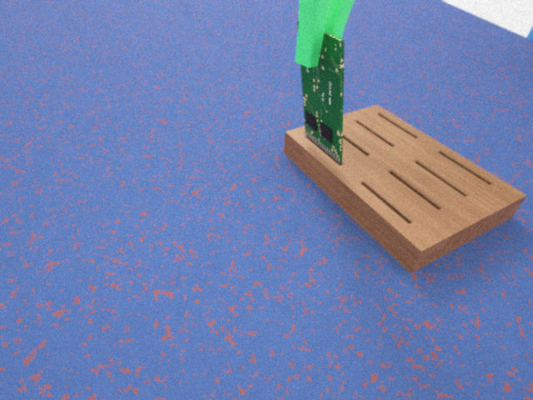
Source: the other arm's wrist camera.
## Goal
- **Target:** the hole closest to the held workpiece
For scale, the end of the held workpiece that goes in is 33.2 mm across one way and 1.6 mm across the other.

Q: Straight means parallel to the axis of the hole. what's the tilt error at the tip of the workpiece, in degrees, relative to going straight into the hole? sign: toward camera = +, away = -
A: -5°
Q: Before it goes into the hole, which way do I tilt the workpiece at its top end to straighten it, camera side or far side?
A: Far side
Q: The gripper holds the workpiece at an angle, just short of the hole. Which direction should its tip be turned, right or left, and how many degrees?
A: Left, 8 degrees
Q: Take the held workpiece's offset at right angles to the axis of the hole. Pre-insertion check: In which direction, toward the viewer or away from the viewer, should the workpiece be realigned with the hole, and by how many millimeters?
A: Away from the viewer, 6 mm
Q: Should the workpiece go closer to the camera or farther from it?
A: Farther
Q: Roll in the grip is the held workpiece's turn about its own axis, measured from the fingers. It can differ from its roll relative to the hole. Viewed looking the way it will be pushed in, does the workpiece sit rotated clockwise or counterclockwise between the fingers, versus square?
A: clockwise
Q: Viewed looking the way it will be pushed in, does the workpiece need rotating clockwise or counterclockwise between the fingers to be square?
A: counterclockwise
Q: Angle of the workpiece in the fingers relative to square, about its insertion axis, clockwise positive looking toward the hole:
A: +17°
